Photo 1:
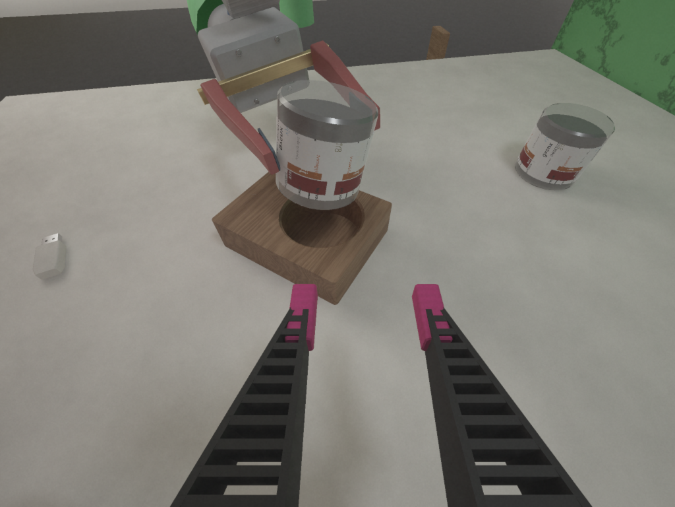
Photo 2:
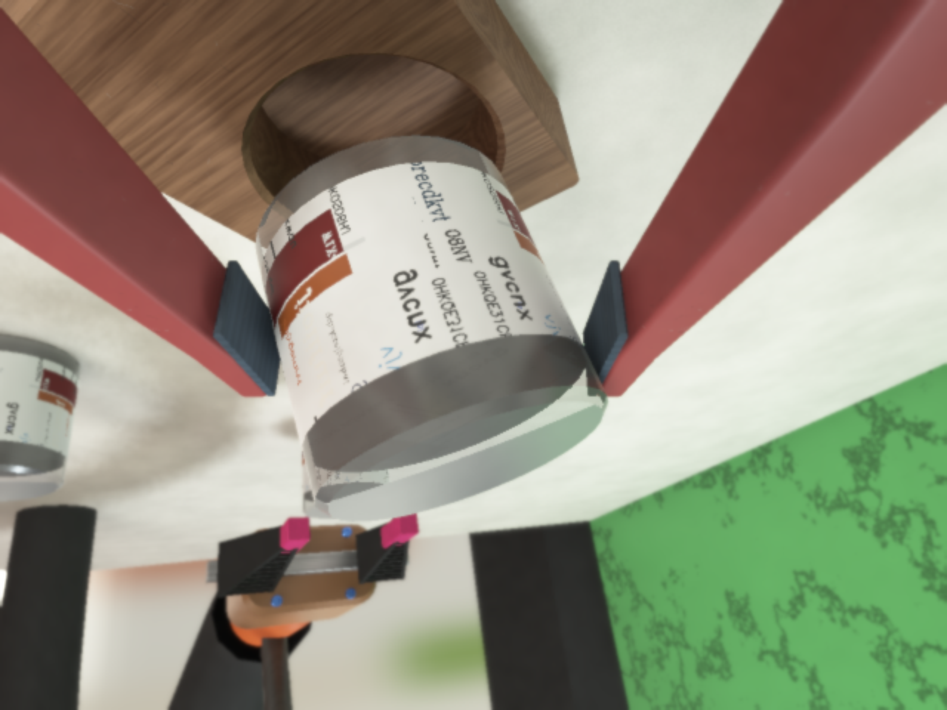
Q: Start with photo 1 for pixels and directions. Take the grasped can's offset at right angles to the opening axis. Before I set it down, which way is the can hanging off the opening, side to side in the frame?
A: Left

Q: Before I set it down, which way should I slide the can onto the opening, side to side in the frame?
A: Right

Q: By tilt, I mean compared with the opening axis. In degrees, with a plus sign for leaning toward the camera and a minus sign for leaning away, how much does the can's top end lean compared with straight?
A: -5°

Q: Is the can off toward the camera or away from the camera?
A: away from the camera

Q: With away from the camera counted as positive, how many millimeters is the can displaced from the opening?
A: 5.4 mm

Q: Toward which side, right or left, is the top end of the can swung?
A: right

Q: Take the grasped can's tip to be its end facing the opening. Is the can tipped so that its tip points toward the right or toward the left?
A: Its tip points toward the left.

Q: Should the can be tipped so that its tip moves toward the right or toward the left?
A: Its tip should move toward the right.
